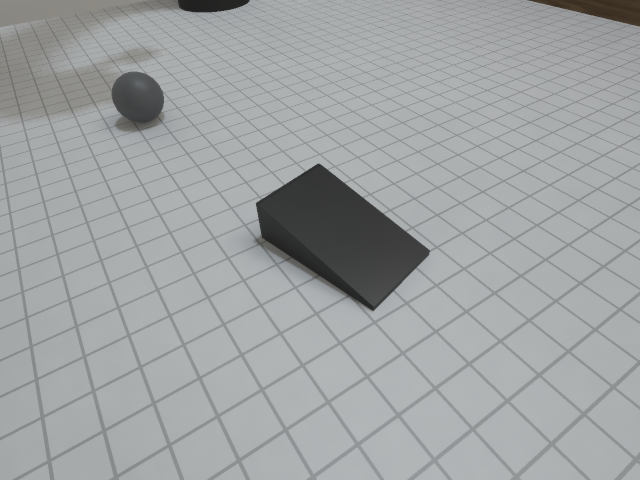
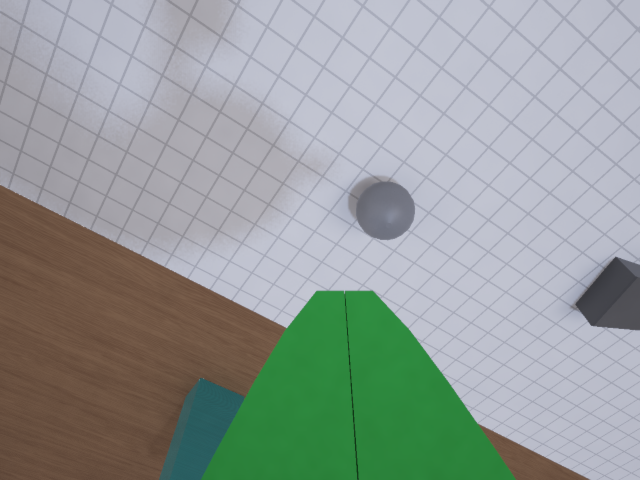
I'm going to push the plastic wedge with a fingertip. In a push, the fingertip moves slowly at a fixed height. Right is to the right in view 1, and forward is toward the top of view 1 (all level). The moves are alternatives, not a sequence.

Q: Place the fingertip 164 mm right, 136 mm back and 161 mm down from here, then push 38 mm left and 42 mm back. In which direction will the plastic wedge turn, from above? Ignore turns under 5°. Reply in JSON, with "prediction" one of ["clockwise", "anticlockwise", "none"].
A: {"prediction": "anticlockwise"}

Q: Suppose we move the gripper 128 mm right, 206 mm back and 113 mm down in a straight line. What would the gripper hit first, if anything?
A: Nothing

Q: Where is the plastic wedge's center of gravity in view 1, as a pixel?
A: (328, 226)

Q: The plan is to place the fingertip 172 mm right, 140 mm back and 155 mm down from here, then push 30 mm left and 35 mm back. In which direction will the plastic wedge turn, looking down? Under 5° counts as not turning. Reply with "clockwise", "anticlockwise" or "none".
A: anticlockwise

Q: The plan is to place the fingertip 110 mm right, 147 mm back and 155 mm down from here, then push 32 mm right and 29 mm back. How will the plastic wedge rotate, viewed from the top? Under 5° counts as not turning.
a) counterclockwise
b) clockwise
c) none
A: b

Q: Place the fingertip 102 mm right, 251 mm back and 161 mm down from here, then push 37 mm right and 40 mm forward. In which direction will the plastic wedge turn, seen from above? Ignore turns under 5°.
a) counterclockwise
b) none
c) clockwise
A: a
